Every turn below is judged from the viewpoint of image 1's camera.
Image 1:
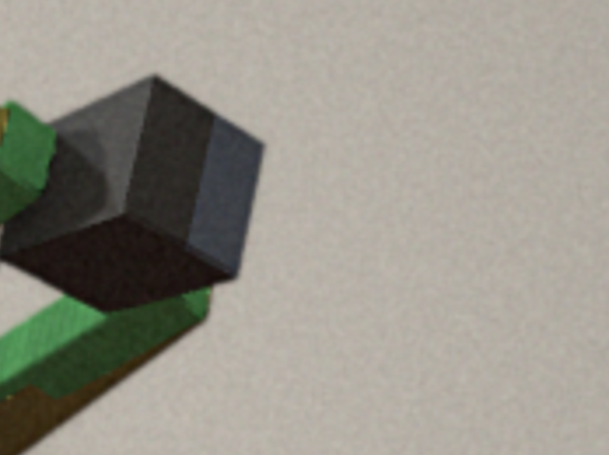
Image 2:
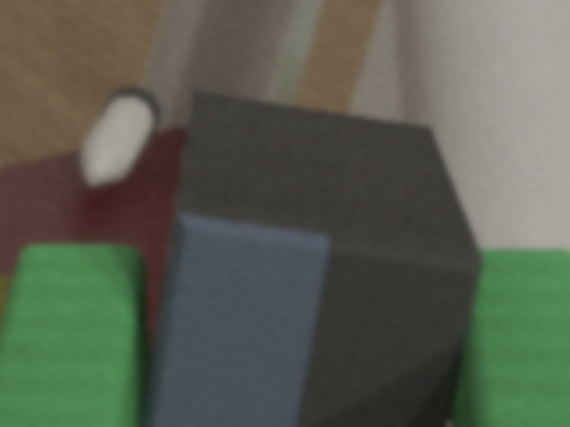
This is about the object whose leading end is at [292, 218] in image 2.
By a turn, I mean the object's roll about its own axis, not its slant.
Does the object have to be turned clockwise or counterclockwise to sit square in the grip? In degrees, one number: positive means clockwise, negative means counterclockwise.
9

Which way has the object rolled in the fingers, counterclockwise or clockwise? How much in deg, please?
Counterclockwise, 9 deg
